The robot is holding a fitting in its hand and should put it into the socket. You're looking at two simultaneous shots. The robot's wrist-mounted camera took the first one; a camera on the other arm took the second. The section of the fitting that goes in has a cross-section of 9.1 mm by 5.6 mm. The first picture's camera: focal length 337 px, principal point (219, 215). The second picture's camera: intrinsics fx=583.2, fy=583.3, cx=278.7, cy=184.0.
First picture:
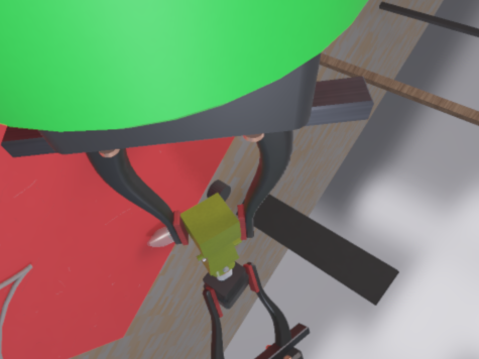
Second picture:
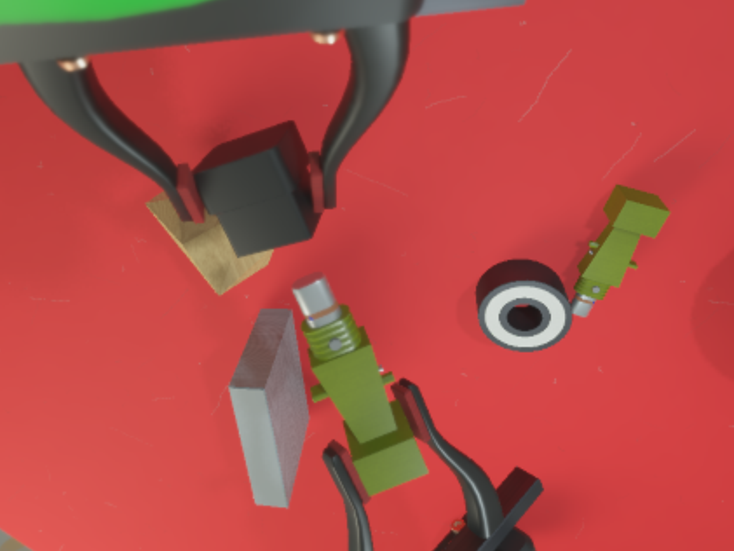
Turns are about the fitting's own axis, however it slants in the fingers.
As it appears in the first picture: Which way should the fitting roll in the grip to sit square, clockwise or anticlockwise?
clockwise
